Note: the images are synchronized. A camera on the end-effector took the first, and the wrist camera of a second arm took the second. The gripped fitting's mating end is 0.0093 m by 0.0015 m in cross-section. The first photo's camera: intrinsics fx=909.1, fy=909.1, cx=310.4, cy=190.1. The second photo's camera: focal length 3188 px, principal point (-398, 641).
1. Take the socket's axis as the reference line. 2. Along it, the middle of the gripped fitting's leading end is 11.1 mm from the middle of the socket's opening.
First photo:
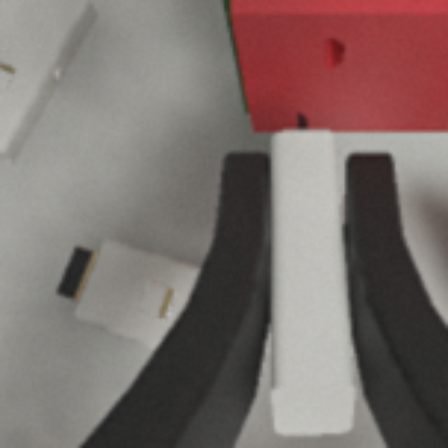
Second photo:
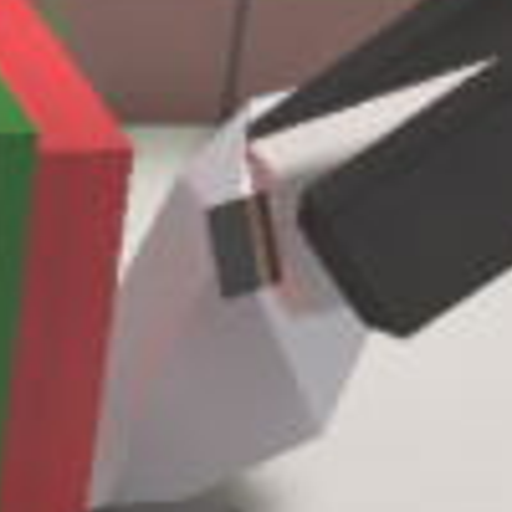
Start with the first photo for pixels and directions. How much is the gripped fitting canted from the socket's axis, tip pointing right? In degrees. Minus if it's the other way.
-2
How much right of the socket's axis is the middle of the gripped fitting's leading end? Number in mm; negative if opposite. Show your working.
Tip at (302, 130), socket at (334, 53)
Gap along the axis ≈ 11.1 mm
Pushed straight in, it lands at (302, 55)
Its miss has a component of 32.3 px left
Scale that way ≈ 7.16 px/mm
Offset = 32.3 / 7.16 = 4.5 mm
Answer: -4.5
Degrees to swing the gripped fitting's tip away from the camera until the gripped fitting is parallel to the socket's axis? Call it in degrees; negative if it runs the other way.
-17
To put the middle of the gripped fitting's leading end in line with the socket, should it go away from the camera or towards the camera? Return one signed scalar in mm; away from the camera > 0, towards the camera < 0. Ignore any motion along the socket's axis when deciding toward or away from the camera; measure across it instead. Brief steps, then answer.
The first photo: tip at (302, 130), socket at (334, 53)
The second photo: tip at (211, 252), socket at (75, 228)
Let g be the gap along the axis, d the offset away from the first photo's camera, and s the offset to the right in the first photo
s ≈ -4.5 mm
In the first photo it looks 10.4 mm out along the axis: 0.92 g + 0.4 d + 0.01 s = 10.4
In the second photo it looks 2.2 mm across the axis (down is positive): 0.92 d - 0.4 s = 2.2
Solving: g = 11.2 mm, d = 0.4 mm
Answer: -0.4
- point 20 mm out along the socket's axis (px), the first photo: (336, 192)
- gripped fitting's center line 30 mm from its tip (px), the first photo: (310, 334)
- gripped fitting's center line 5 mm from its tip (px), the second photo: (265, 235)
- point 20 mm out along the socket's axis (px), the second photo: (293, 225)
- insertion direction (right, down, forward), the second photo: [-0.99, 0.03, -0.13]
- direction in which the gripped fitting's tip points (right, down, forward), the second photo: [-0.95, 0.30, 0.00]
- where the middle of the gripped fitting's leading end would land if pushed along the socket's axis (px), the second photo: (88, 254)
